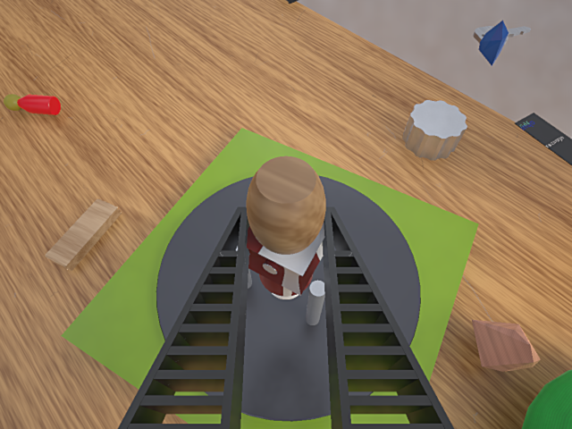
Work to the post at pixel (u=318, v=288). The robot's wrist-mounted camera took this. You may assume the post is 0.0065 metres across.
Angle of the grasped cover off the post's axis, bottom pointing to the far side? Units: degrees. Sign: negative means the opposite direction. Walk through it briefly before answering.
If it were straight, the grasped cover would be seen about 23° from end-on
It's seen about 23° from end-on
Its rear end leans 23 - 23 = 0°
=> 0
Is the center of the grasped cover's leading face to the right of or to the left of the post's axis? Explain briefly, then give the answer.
Bottom at [286, 282], post at [318, 288]
Gap along the axis ≈ 20.2 mm
Pushed straight on, it lands at [286, 303]
Its miss has a component of 30.4 px left
Scale that way ≈ 2.65 px/mm
Offset = 30.4 / 2.65 = 11.5 mm
=> left
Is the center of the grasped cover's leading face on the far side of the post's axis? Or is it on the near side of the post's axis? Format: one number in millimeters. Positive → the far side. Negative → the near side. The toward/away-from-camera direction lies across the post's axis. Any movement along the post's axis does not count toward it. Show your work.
Bottom at [286, 282], post at [318, 288]
Gap along the axis ≈ 20.2 mm
Pushed straight on, it lands at [286, 303]
Its miss has a component of 18.8 px to the near side
Scale that way ≈ 2.53 px/mm
Offset = 18.8 / 2.53 = 7.4 mm
=> -7.4
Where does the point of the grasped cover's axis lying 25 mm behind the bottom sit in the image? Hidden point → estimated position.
[286, 246]
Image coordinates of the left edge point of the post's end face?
[309, 287]
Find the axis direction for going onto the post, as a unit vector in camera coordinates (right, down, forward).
[0.00, 0.55, 0.84]
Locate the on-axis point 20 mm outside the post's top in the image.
[322, 265]
